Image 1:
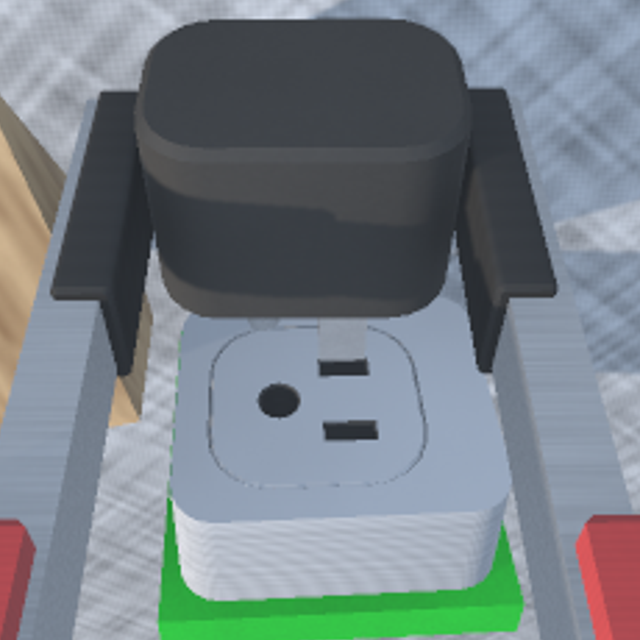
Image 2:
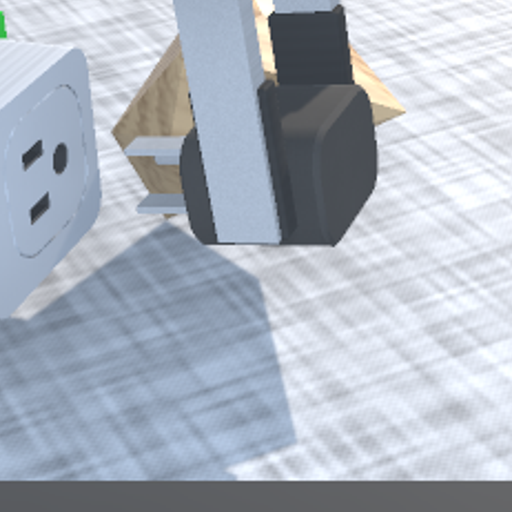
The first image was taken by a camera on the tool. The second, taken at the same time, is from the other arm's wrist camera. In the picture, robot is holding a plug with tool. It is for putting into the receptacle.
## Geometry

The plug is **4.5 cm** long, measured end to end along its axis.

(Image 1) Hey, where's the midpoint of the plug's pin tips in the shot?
(304,318)

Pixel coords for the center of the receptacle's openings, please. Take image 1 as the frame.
(315,398)

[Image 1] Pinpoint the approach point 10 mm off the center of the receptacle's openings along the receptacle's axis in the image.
(316,356)

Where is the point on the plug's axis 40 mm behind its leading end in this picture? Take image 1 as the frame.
(303,111)

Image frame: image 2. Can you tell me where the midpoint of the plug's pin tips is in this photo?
(145,165)

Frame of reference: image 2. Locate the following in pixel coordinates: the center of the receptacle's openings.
(47,170)

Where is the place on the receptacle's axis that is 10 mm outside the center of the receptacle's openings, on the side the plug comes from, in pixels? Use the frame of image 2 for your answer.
(90,177)

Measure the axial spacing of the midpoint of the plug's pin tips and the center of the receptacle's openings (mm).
22.3 mm

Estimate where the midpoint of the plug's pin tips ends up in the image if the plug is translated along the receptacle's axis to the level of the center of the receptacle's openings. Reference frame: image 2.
(50,151)

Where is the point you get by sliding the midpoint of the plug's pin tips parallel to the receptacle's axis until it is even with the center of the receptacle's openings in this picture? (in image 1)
(303,417)

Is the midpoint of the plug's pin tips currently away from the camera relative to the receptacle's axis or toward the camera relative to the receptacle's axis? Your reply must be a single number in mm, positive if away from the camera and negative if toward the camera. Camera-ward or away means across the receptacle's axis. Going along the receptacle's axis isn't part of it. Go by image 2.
+0.1

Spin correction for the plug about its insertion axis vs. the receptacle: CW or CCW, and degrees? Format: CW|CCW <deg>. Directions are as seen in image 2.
CCW 2.7

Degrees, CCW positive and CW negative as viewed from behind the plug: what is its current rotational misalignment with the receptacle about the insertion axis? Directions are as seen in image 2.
-2.7°

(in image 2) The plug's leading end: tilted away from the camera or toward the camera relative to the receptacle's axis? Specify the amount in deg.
away, 3.2°

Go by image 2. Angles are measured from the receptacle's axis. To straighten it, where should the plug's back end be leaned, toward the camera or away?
It should be leaned away from the camera.

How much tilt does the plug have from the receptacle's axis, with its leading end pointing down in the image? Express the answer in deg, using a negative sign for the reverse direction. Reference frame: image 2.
+7.6

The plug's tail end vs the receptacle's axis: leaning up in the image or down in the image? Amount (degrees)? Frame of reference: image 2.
up, 7.6°

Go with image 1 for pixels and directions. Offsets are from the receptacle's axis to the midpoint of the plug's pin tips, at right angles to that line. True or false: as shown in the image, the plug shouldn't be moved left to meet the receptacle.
True
